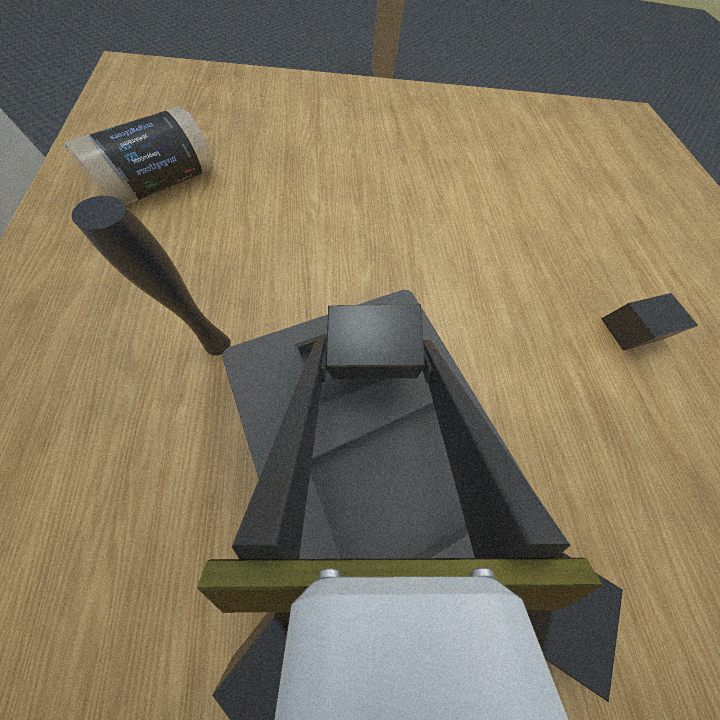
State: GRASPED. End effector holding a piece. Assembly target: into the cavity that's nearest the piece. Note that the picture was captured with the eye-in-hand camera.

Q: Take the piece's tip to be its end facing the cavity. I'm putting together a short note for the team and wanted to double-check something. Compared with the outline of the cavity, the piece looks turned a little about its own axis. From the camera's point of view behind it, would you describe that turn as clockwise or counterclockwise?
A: Clockwise

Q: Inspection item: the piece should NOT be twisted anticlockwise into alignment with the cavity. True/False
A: False

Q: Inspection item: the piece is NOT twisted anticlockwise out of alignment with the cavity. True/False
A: True

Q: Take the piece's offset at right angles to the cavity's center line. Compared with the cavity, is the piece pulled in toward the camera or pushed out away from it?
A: Pushed out

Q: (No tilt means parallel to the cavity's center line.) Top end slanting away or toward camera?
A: toward

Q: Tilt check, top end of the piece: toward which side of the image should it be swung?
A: Right

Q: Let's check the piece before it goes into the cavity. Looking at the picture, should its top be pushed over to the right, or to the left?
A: Right

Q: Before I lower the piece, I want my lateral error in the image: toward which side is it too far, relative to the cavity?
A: The right.

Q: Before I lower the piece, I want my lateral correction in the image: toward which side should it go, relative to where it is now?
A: The left.
